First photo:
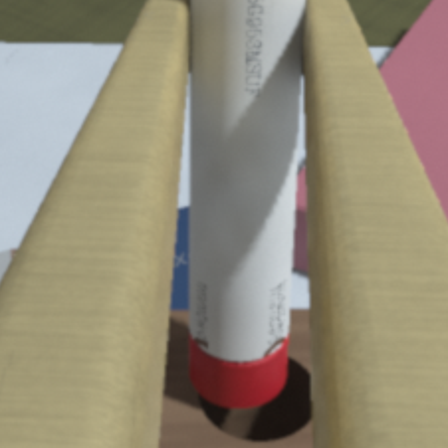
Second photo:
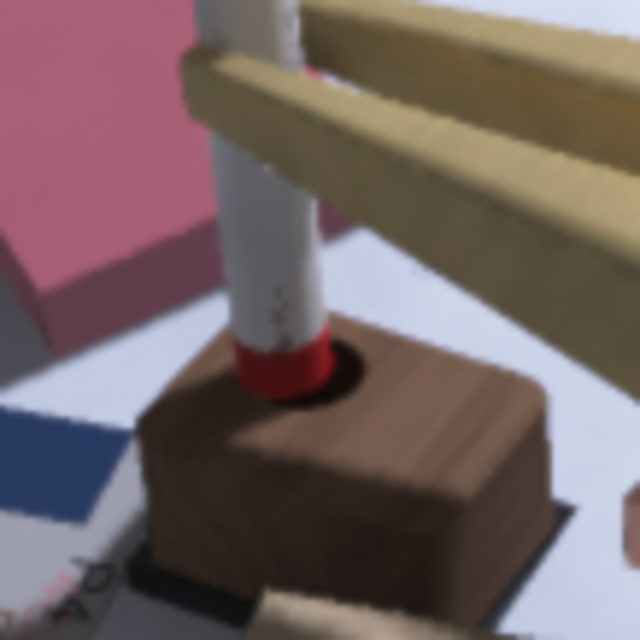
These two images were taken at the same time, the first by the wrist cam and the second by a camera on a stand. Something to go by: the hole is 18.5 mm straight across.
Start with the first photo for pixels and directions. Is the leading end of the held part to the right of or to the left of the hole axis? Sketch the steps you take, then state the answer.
Leading end at (237, 375), hole at (258, 393)
Gap along the axis ≈ 1.6 mm
Pushed straight in, it lands at (237, 382)
Its miss has a component of 21.3 px left
Scale that way ≈ 6.54 px/mm
Offset = 21.3 / 6.54 = 3.3 mm
Answer: left
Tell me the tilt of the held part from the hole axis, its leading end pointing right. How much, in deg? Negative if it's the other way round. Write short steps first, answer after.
Leading end at (237, 375)
50 mm back along its center line: (244, 111)
If it were straight, that would be at (244, 111)
The difference has a component of 0.0 px right
At about 7.4 px/mm, that's 0.0 / 7.4 = 0.0 mm
Its back end leans asin(0.0 / 50) = 0° that way
Answer: 0
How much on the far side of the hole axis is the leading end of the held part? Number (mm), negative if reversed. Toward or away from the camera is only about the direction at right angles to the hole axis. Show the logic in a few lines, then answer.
The first photo: leading end at (237, 375), hole at (258, 393)
The second photo: leading end at (284, 371), hole at (307, 372)
Let g be the gap along the axis, d the offset away from the first photo's camera, and s the offset to the right in the first photo
s ≈ -3.3 mm
In the first photo it looks 2.5 mm out along the axis: 0.68 g + 0.73 d + 0.01 s = 2.5
In the second photo it looks -3.6 mm across the axis (right is positive): -0.76 d + 0.65 s = -3.6
Solving: g = 1.7 mm, d = 1.9 mm
Answer: 1.9
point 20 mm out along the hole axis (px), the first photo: (262, 296)
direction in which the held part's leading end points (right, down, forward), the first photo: [0.00, 0.86, 0.51]
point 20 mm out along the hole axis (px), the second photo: (297, 276)
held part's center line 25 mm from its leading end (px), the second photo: (271, 250)
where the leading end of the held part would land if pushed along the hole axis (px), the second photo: (284, 379)
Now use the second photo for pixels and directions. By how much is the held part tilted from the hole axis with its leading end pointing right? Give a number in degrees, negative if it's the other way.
0
